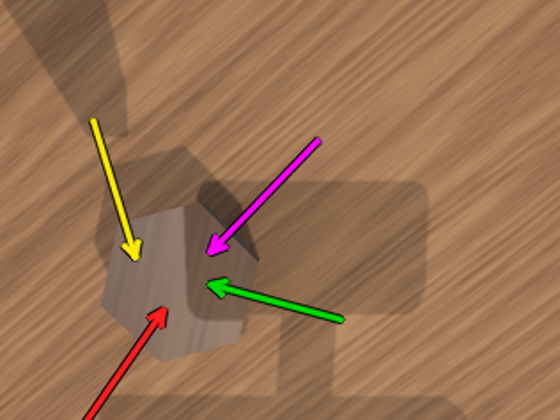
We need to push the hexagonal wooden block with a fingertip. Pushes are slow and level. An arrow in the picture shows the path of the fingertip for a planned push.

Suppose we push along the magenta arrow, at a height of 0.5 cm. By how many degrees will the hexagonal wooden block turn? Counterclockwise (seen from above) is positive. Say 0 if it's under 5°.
0
